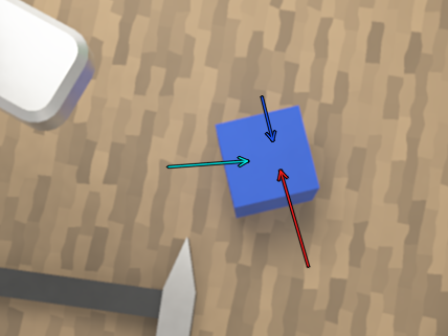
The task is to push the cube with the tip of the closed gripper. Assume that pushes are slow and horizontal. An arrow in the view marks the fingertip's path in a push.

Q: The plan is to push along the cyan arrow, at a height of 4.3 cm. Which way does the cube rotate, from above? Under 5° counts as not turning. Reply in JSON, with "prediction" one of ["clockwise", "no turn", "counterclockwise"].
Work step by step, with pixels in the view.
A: The push goes from [168, 166] to [247, 161].
In the view, it goes mostly right.
The center of mass is at [266, 164].
The push's line passes through the center of mass.
Pushing right, through the center of mass, slides it with almost no turn.
Answer: {"prediction": "no turn"}
